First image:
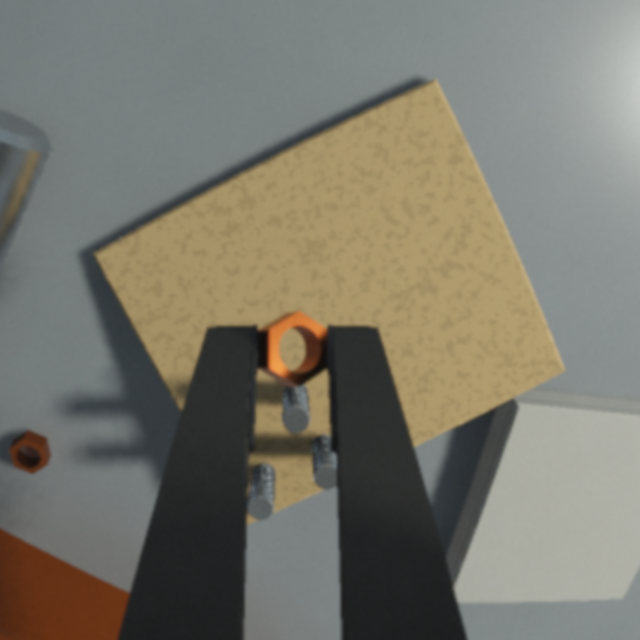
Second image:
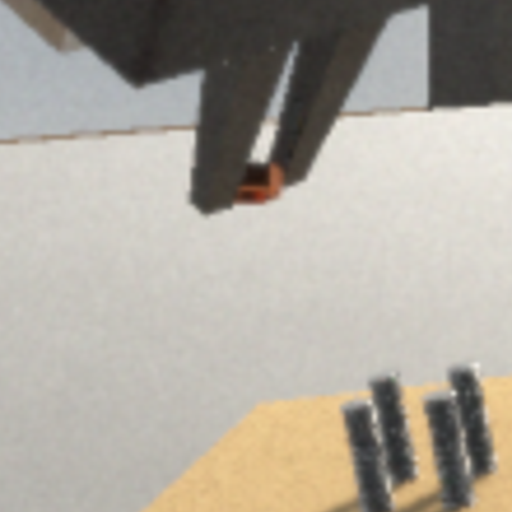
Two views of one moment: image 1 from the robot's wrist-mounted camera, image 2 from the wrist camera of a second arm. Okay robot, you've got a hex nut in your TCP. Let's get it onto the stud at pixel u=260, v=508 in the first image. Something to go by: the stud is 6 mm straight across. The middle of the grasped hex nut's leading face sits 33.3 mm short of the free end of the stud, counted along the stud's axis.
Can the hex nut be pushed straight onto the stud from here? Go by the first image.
No. Swing the hex nut's rear end 23.8° left and 16.0° farther from the camera, pivoting on its leading end. Move the hex nut 2 mm left and 43 mm farther from the camera. Then slide it straight on.
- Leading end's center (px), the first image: [285, 349]
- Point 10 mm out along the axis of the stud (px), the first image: [258, 529]
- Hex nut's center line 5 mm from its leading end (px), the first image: [299, 349]
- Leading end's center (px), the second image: [252, 196]
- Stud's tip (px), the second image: [438, 394]
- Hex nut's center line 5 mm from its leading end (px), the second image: [251, 170]
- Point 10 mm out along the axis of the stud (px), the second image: [426, 336]
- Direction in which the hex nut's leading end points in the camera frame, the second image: [0.03, 0.95, -0.30]
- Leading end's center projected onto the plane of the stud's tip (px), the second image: [289, 372]
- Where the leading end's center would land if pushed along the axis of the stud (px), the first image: [287, 312]
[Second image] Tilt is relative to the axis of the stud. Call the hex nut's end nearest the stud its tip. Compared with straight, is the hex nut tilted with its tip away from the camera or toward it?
It's tilted with its tip toward the camera.
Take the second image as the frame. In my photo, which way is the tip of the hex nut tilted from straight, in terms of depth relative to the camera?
Toward the camera
